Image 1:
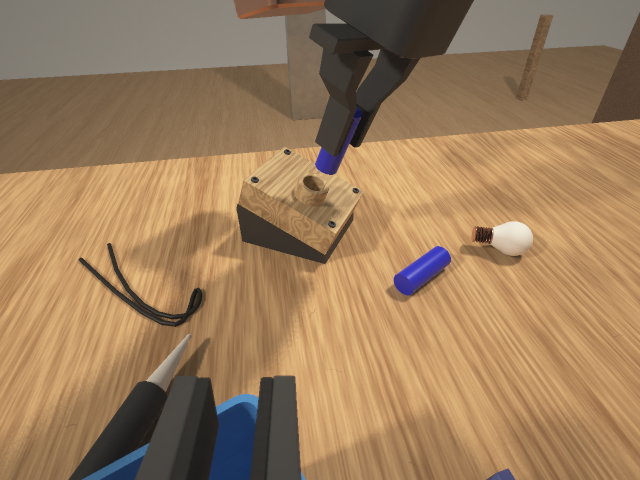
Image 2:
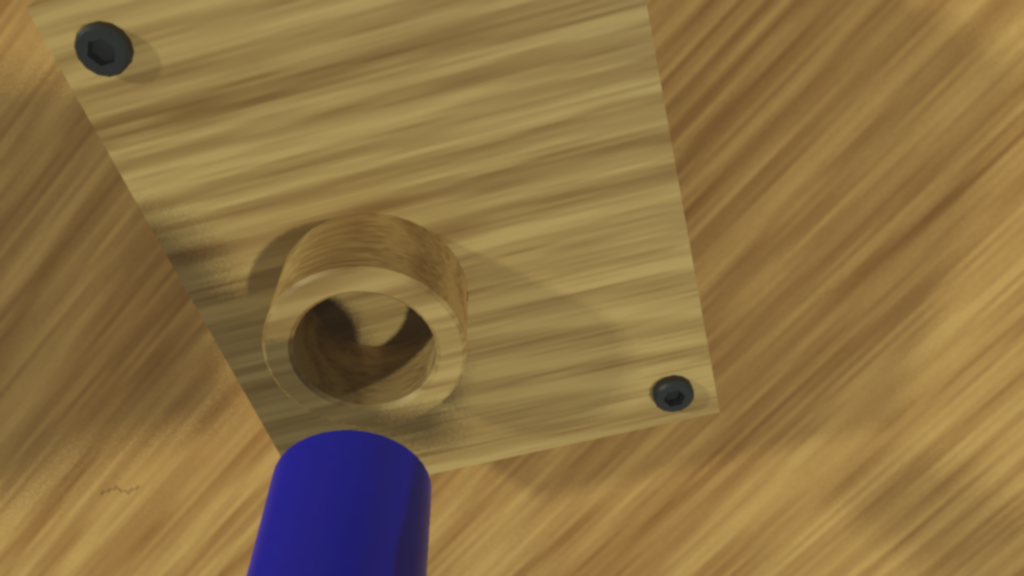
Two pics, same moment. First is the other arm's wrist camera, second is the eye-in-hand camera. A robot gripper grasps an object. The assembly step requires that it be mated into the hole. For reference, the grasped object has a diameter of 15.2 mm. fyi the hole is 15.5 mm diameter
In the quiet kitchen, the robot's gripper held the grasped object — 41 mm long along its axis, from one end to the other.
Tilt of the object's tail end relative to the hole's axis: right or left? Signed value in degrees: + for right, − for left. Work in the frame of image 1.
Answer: 0
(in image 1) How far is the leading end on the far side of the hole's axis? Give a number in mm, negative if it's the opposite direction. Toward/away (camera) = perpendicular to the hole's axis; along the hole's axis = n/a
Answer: -1.5
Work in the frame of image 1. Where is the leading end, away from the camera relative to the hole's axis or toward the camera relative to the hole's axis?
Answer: toward
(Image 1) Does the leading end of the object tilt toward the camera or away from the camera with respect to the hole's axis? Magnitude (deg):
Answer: 0°
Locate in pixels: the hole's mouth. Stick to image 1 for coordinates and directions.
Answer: [314, 182]
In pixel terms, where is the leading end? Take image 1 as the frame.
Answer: [326, 167]
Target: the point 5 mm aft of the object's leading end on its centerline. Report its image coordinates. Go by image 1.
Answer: [328, 160]
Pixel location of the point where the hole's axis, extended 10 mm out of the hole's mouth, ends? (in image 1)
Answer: [318, 171]
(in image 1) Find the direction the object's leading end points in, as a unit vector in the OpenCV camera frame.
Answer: [-0.31, 0.65, 0.69]
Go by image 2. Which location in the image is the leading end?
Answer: [352, 488]
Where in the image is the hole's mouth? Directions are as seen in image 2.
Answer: [364, 353]
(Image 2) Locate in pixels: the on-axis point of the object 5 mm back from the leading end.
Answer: [345, 529]
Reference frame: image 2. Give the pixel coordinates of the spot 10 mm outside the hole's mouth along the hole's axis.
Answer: [354, 415]
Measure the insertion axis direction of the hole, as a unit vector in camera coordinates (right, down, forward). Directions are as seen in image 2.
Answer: [-0.04, -0.56, 0.83]
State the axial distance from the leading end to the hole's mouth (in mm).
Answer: 16.2 mm
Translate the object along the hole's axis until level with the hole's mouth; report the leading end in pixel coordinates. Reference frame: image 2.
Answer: [369, 380]
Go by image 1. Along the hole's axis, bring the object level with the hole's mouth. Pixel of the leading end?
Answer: [318, 186]
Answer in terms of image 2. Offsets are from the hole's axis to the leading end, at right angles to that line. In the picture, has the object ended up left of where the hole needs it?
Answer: No
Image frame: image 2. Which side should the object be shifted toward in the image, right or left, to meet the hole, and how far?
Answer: Left, 0.9 mm
